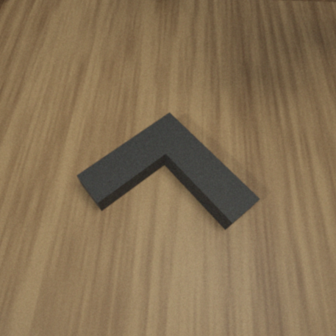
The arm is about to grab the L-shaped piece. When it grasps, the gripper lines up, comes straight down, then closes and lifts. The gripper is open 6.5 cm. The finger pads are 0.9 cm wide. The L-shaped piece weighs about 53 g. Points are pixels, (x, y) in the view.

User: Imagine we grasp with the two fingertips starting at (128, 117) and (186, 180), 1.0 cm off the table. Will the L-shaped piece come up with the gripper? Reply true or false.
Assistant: false
